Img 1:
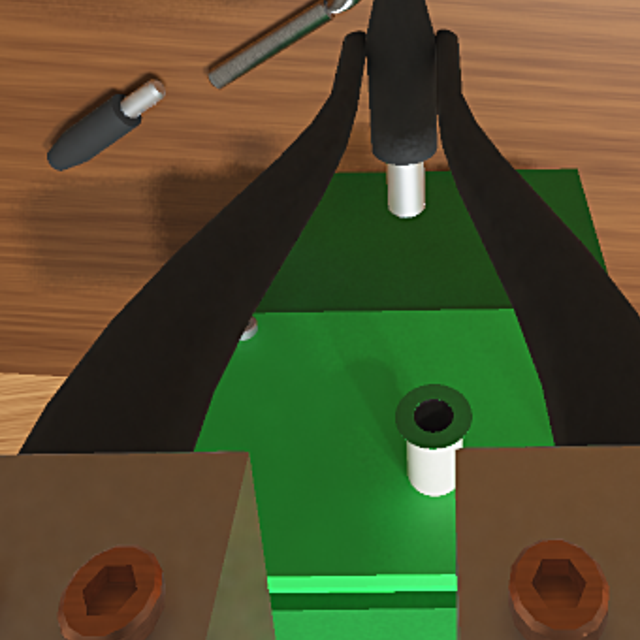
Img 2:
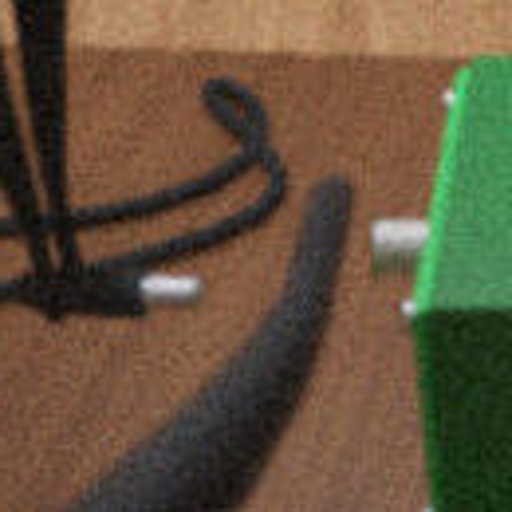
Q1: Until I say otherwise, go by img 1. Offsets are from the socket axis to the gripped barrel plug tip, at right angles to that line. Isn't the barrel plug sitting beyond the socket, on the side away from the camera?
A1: Yes
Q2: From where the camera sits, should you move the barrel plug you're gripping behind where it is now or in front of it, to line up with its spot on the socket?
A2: In front
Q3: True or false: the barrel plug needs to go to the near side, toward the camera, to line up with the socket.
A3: True
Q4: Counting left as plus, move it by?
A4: -3.1 mm
